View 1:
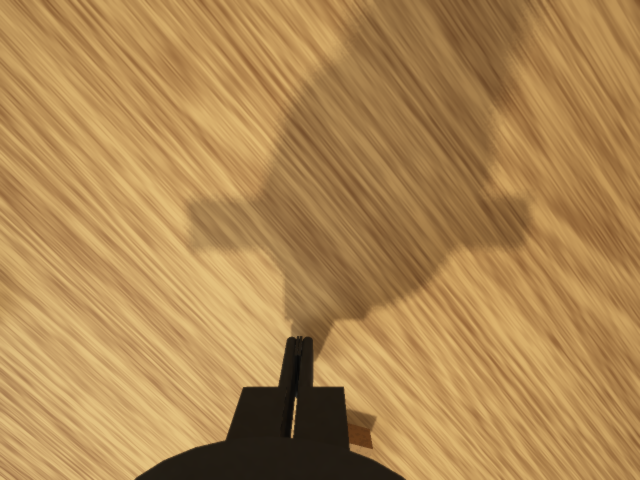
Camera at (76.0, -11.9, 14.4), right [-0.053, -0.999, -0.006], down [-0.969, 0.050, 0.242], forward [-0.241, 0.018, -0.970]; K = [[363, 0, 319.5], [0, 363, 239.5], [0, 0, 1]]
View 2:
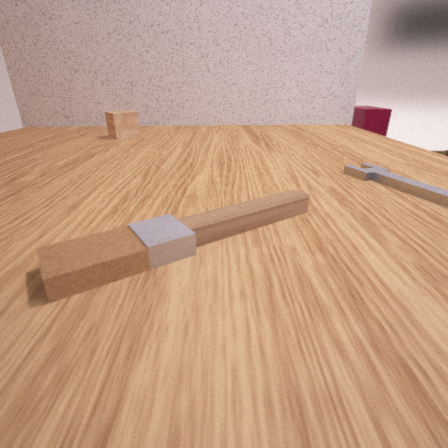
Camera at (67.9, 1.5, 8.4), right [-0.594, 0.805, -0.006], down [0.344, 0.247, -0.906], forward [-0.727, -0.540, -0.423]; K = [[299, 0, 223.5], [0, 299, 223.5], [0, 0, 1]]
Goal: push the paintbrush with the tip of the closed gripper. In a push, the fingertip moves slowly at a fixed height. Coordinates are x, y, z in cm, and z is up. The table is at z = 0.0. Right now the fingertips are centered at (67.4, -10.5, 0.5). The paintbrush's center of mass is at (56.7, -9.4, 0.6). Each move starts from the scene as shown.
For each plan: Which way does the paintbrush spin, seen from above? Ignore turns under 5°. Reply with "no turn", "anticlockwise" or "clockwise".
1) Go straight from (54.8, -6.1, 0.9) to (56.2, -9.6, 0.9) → anticlockwise
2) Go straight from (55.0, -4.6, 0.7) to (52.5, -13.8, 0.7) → anticlockwise
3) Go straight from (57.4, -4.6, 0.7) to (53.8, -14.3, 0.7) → anticlockwise
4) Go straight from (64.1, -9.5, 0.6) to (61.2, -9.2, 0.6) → no turn
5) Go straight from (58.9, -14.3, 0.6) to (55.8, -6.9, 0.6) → anticlockwise
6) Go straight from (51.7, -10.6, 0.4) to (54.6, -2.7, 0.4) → clockwise
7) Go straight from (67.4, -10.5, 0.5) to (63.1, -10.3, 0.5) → no turn
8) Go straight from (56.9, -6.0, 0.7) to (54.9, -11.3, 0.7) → anticlockwise
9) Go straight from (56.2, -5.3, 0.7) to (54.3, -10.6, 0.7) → anticlockwise
